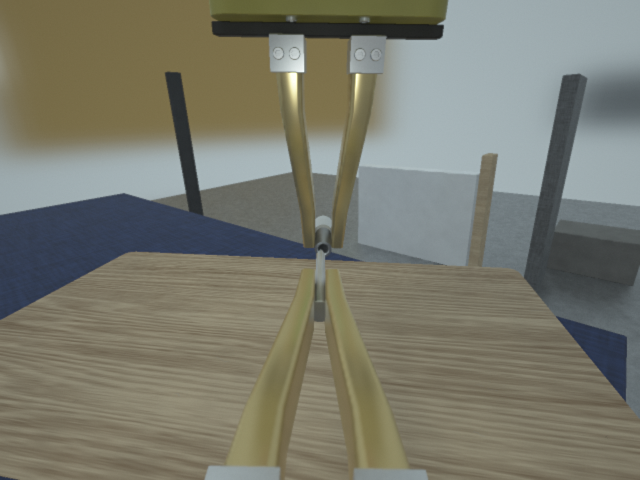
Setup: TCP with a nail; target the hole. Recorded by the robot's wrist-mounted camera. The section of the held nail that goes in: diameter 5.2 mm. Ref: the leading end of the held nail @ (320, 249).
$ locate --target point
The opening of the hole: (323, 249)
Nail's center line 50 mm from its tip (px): (319, 293)
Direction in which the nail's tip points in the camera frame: [0.01, -0.42, 0.91]
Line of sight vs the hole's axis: 26 degrees
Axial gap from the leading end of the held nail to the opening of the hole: 0.2 mm
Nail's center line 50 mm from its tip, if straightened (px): (319, 293)
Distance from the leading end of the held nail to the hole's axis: 1.6 mm
